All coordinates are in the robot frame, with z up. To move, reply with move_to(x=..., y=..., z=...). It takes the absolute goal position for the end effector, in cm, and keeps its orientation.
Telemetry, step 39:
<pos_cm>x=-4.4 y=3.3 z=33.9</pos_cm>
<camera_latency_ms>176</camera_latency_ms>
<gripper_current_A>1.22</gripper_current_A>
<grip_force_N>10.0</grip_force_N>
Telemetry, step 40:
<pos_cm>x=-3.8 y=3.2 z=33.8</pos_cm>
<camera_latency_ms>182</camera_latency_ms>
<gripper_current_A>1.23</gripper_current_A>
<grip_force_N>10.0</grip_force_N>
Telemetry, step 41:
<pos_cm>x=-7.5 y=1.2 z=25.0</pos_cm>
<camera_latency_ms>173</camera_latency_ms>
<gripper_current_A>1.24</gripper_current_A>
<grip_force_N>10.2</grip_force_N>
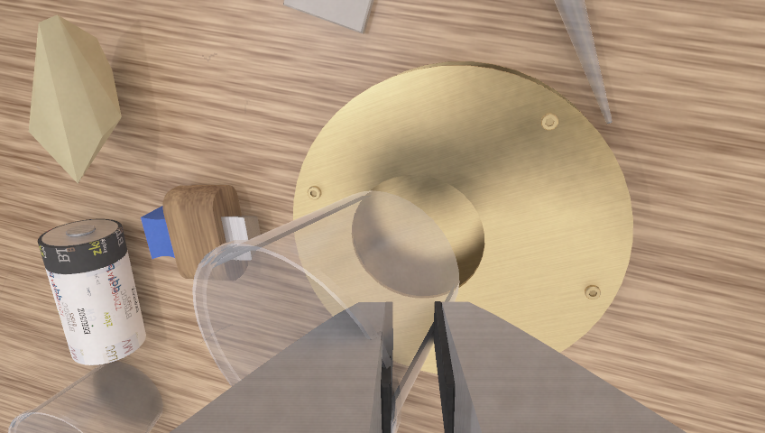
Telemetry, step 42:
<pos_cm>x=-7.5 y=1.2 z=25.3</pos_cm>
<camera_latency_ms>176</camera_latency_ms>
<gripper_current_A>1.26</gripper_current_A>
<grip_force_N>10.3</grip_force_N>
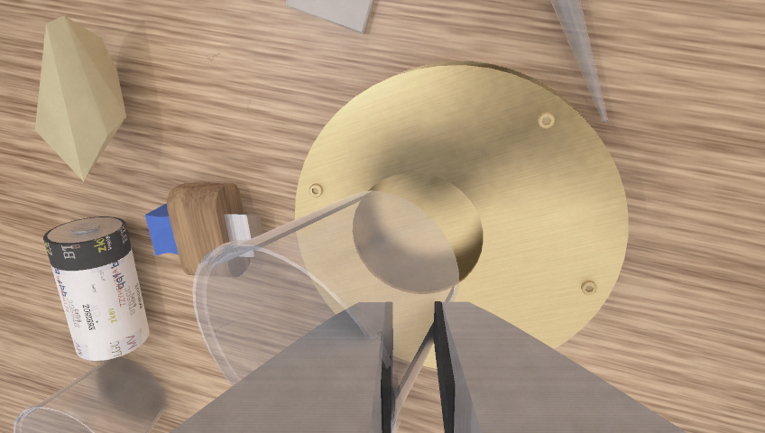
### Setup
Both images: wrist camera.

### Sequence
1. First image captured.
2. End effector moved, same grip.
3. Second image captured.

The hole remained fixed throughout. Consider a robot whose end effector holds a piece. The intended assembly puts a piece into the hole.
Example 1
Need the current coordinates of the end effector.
x=-7.5 y=1.2 z=25.3
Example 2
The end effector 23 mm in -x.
move_to(x=-9.8, y=1.2, z=25.3)
